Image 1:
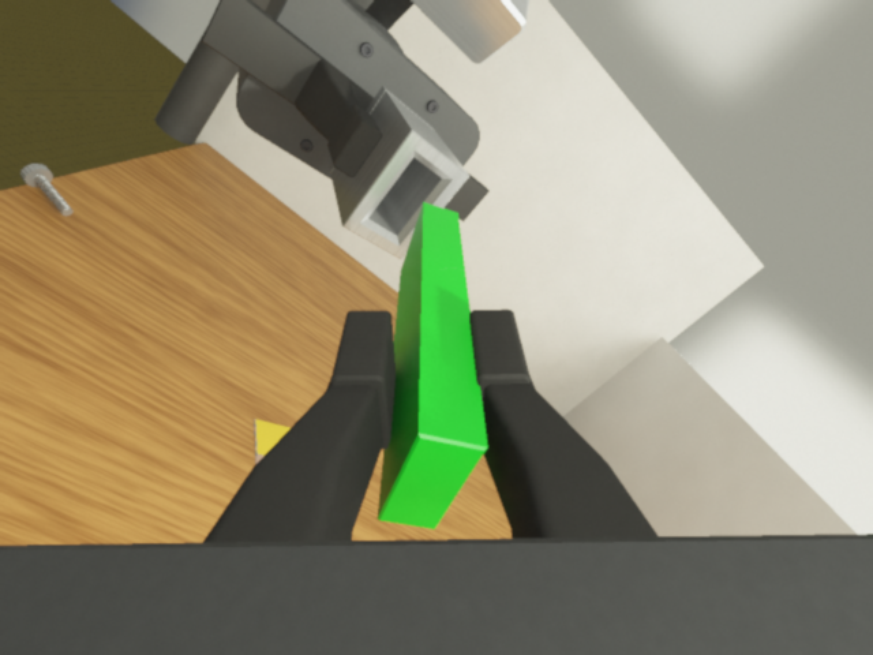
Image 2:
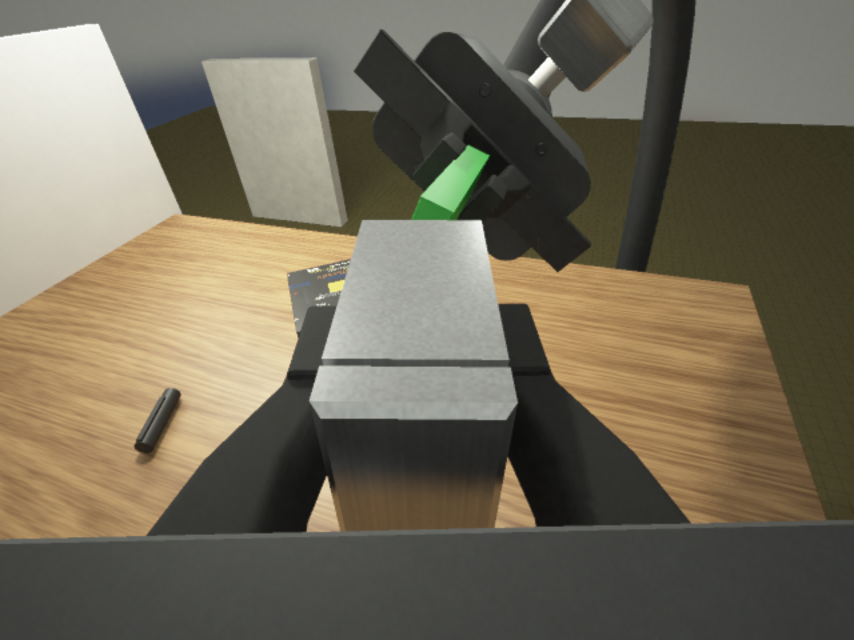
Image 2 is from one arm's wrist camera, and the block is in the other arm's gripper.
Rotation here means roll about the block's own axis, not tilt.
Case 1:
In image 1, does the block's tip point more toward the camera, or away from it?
away
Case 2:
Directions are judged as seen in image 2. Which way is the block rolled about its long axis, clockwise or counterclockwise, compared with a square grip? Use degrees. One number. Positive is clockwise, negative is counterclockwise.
-18.5
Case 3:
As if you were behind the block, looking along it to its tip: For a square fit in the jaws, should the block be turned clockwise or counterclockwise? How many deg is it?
counterclockwise, 18.5°
